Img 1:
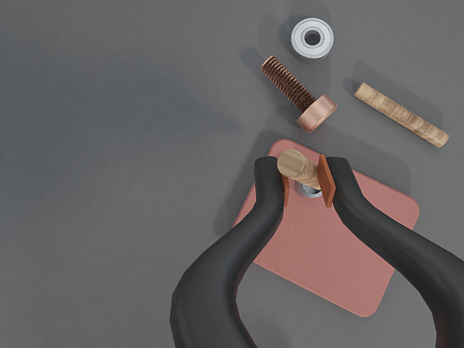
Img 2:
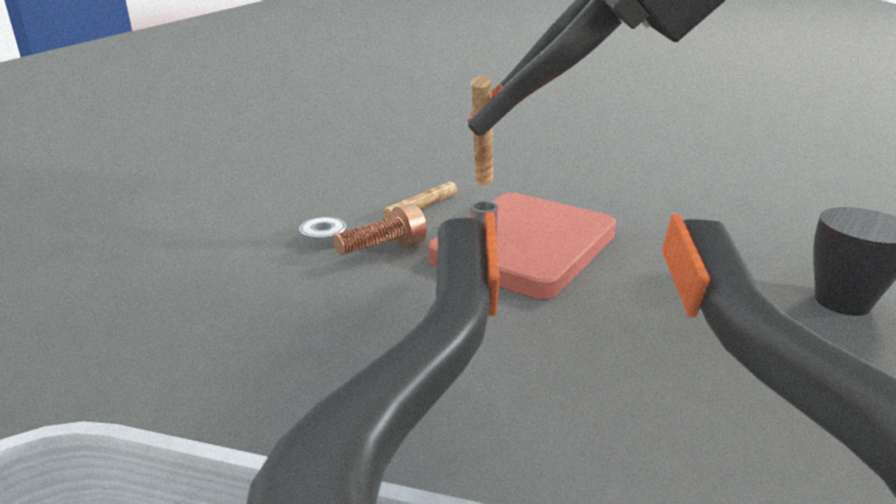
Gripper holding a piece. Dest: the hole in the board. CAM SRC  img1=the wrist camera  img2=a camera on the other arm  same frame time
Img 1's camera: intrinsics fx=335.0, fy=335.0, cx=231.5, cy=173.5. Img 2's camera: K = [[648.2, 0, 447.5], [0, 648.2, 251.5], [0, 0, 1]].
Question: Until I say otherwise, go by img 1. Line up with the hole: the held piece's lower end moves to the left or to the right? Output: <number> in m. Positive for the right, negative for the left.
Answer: -0.0001
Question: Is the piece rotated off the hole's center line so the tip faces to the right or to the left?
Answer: right
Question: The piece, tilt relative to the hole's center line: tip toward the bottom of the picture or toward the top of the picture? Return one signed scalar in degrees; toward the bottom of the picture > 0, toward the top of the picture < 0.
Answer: +1
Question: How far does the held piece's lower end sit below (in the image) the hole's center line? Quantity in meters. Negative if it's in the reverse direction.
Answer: -0.0004
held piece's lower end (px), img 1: (319, 180)
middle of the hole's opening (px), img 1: (313, 183)
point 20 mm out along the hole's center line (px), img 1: (324, 179)
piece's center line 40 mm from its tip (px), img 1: (297, 167)
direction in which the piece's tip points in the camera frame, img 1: [0.40, 0.11, 0.91]
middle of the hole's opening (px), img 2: (484, 206)
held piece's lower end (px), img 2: (484, 179)
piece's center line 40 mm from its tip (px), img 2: (481, 100)
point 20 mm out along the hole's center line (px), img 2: (485, 162)
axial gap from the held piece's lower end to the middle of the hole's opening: 0.0122 m
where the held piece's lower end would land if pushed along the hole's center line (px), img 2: (483, 206)
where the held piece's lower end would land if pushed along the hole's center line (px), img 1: (313, 182)
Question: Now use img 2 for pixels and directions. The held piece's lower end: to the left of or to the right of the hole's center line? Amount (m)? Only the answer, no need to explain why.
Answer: left, 0.0004 m
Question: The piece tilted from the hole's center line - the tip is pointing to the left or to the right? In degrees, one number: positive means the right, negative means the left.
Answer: +3
